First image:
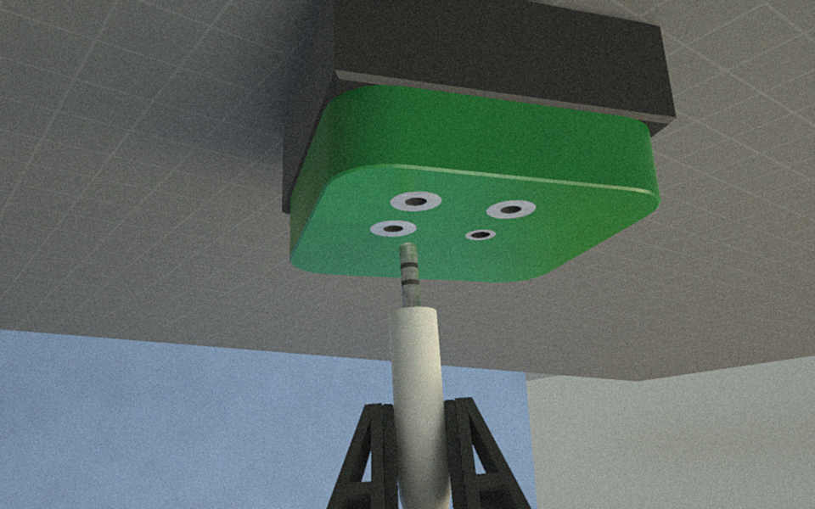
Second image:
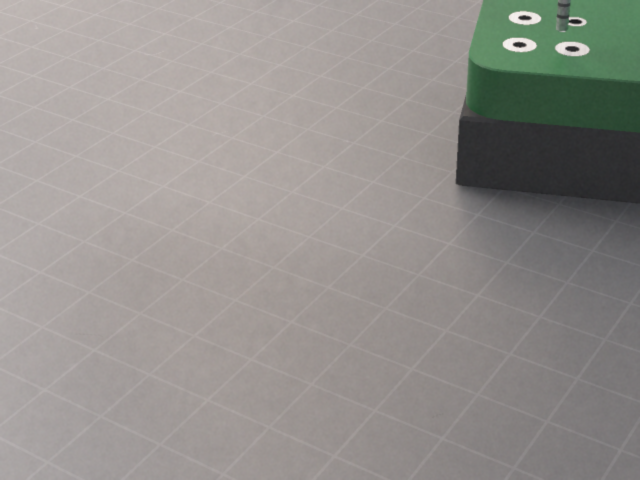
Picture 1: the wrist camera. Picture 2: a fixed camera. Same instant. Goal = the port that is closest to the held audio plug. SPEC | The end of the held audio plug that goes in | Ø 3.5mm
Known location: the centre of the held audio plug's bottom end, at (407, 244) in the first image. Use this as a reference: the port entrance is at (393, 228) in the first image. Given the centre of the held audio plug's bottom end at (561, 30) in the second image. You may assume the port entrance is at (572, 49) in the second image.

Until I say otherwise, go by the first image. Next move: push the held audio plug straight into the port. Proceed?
Not yet. Shift the held audio plug 3 mm left and 3 mm away from the camera. Then guide it straight in.
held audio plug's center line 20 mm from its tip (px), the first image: (414, 343)
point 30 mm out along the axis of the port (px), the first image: (398, 374)
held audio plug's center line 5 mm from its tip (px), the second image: (563, 14)
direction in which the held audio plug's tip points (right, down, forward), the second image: [0.03, 0.84, 0.53]
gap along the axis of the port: 5 mm
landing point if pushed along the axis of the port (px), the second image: (560, 45)
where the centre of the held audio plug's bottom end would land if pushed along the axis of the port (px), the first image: (406, 223)

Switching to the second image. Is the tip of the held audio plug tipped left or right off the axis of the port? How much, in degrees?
1° right
